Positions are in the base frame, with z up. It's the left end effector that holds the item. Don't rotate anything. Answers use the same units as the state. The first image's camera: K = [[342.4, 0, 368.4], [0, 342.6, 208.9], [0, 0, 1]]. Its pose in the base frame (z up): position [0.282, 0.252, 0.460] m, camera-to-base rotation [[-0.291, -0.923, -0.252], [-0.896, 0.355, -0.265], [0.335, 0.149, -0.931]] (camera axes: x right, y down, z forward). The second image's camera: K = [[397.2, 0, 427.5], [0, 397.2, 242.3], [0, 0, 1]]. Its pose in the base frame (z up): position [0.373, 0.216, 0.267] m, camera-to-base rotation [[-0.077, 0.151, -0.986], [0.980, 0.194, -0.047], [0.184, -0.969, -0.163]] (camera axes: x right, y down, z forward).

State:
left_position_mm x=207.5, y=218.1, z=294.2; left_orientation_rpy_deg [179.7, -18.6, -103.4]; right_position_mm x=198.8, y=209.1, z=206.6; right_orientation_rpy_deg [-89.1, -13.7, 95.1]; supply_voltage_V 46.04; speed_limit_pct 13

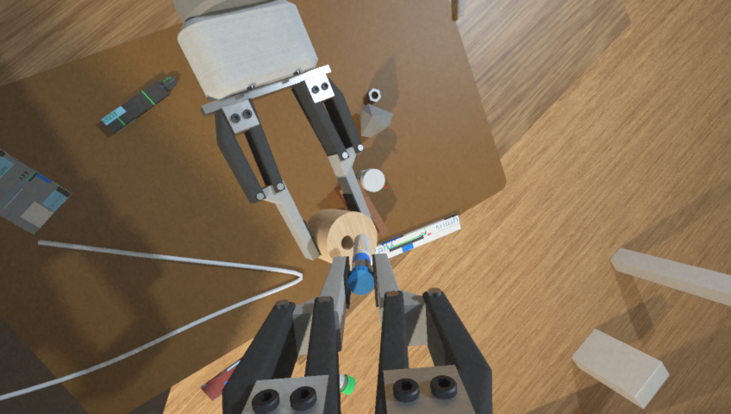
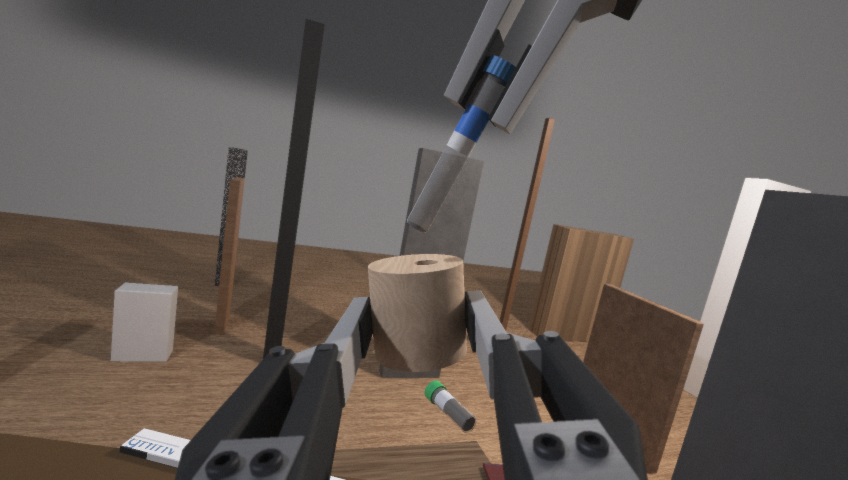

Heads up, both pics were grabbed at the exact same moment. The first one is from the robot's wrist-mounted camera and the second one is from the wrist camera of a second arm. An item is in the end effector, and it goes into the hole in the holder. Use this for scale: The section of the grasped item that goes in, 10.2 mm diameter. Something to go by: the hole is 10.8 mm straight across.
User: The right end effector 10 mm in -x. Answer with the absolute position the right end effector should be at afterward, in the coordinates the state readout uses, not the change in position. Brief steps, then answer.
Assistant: Now at x=198.8, y=209.1, z=206.6
Move by x=-10.0, y=0.0, z=0.0
x: 198.8 - 10.0 = 188.8
y: 209.1 + 0.0 = 209.1
z: 206.6 + 0.0 = 206.6
=> x=188.8, y=209.1, z=206.6
